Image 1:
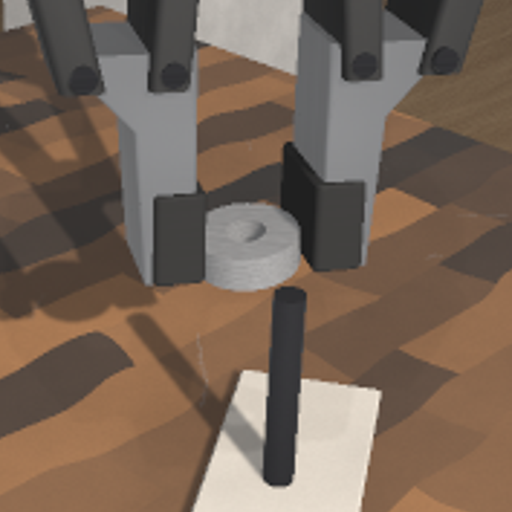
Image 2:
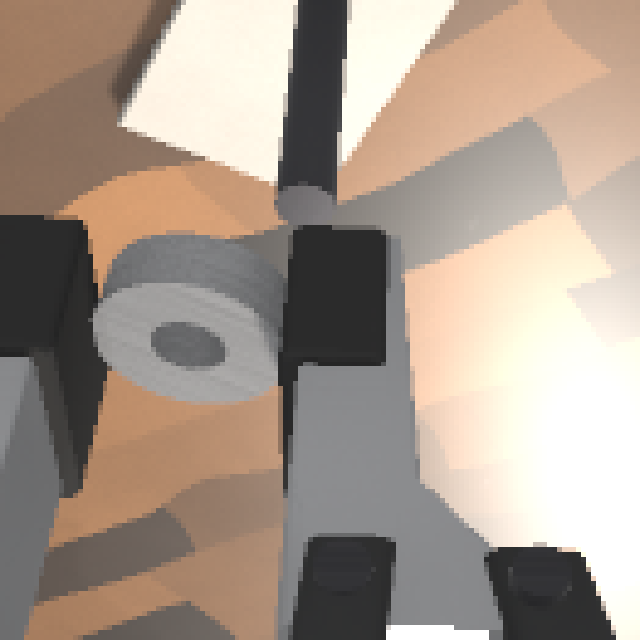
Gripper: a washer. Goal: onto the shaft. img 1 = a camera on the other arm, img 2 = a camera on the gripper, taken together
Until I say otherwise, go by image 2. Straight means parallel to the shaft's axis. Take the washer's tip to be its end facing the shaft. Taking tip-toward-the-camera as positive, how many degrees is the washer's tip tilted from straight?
3 degrees
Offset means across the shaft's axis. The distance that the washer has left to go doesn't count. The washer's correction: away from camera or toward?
Toward the camera.
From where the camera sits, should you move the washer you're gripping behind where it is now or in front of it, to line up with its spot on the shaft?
In front
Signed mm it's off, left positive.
9.6 mm
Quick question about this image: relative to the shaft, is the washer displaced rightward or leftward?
It's displaced leftward.
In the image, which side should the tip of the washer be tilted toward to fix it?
Left
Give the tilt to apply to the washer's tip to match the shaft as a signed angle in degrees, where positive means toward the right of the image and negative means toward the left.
-6°
